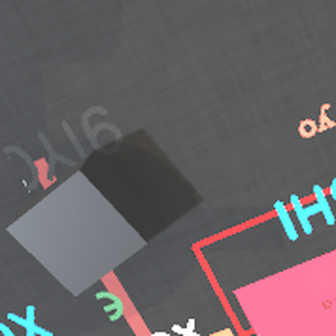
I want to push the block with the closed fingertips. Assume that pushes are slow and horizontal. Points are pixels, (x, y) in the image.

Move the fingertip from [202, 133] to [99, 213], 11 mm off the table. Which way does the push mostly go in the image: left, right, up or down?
left

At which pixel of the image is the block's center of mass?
[84, 223]

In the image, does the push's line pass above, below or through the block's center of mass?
Through it

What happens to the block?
It slides along with almost no turn.
